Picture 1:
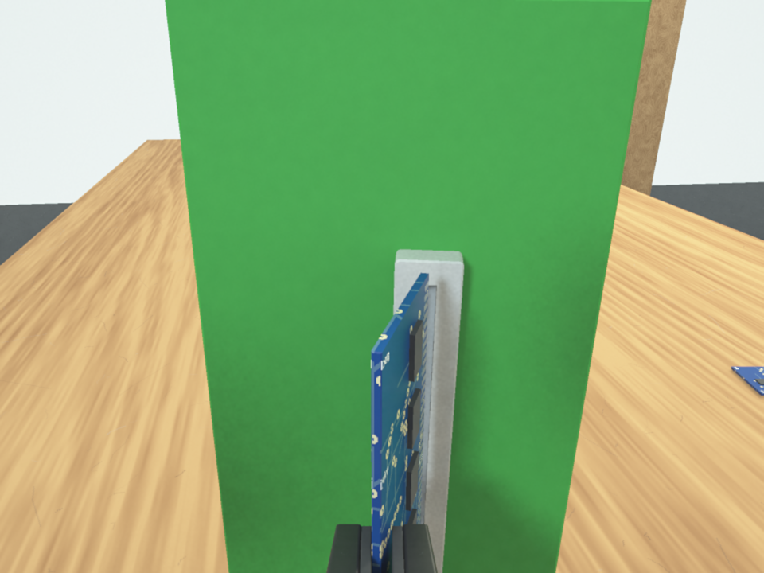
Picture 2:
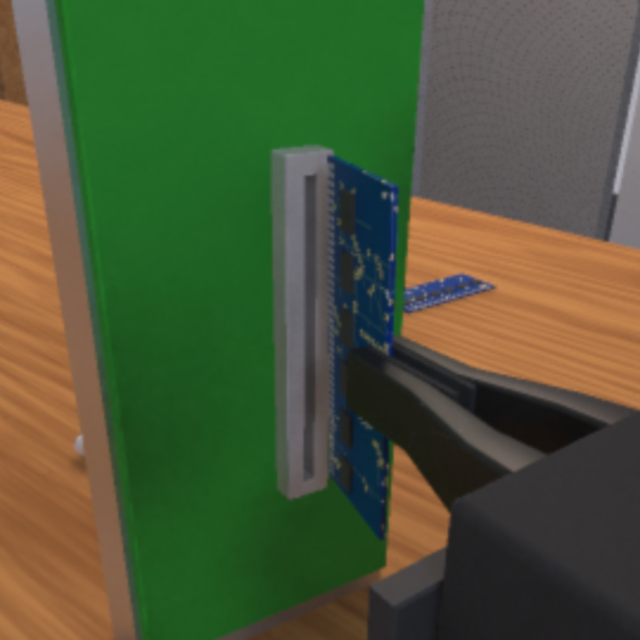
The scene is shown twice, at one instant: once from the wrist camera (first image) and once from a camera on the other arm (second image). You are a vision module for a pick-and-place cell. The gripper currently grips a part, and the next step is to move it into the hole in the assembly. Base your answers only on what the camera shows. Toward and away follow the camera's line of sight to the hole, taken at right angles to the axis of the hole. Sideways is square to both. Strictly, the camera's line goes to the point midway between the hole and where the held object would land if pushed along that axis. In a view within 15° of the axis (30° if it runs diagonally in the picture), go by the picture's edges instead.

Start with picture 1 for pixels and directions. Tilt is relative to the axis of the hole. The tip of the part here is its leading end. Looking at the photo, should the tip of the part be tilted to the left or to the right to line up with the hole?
To the left.
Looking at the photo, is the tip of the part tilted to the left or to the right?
To the right.
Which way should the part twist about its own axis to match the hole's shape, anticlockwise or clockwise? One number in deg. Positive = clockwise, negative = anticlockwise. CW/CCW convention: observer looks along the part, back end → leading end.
1
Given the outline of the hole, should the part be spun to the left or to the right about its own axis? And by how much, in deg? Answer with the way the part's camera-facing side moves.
Right, 1°
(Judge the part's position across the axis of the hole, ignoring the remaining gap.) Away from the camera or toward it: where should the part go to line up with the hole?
Away from it
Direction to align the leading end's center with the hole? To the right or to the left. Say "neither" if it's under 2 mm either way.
neither
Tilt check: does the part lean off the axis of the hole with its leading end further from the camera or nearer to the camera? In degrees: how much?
Further, 2°
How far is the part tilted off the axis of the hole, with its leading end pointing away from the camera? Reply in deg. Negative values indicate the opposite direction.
2
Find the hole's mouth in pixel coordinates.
(420, 459)
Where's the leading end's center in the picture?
(419, 463)
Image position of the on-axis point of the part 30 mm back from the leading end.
(383, 569)
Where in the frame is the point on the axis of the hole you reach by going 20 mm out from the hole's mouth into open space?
(418, 520)
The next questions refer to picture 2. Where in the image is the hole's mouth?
(309, 343)
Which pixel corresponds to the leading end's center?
(331, 331)
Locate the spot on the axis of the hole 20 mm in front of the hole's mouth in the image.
(350, 370)
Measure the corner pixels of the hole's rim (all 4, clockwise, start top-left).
(304, 176), (317, 175), (314, 477), (303, 480)
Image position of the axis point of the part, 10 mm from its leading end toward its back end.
(346, 345)
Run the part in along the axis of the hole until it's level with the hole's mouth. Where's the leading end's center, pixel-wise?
(308, 317)
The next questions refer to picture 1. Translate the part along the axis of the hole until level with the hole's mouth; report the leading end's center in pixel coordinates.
(419, 432)
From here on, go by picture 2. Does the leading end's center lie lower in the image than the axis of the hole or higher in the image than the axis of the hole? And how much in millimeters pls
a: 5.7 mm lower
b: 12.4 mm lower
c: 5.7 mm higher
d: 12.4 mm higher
c
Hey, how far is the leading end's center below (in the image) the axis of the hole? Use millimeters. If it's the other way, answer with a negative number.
-5.7
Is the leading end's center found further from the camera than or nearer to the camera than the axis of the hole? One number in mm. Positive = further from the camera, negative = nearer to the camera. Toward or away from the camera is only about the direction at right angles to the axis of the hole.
-5.0
